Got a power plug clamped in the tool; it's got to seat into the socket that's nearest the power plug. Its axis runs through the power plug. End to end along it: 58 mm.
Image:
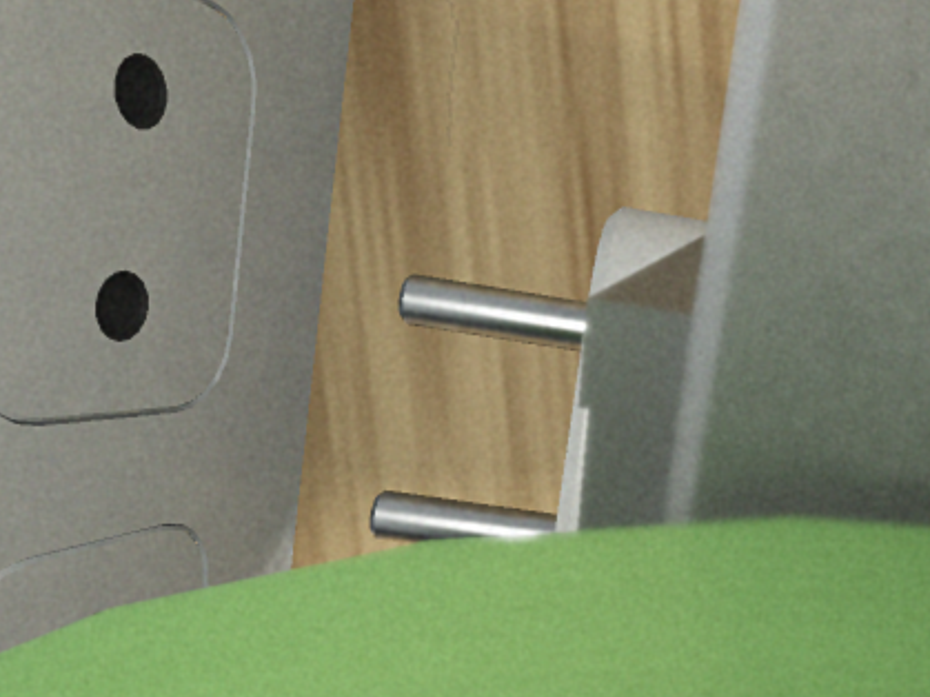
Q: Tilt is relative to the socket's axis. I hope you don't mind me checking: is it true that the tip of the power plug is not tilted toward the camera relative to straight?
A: No
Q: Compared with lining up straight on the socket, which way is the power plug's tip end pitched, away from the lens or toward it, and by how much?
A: Toward the lens, 11°
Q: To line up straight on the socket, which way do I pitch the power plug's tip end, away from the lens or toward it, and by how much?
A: Away from the lens, 11°
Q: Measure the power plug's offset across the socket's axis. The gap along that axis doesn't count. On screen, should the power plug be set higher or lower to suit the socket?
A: higher
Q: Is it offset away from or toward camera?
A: Toward
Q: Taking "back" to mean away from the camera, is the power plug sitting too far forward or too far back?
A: too far forward
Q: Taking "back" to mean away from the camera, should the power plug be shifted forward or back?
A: back
